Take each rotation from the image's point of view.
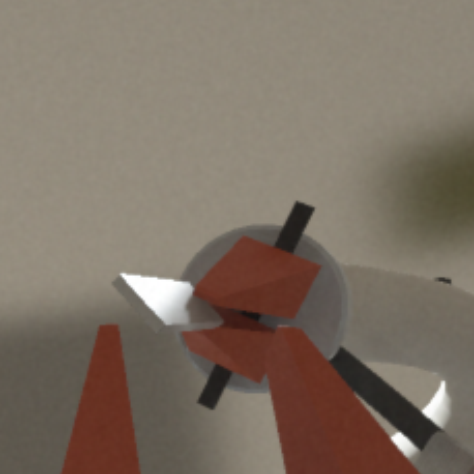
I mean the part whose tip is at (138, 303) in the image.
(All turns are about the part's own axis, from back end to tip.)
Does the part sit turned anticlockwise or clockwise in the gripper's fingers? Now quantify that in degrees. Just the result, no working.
22 degrees clockwise
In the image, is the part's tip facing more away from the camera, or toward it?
toward
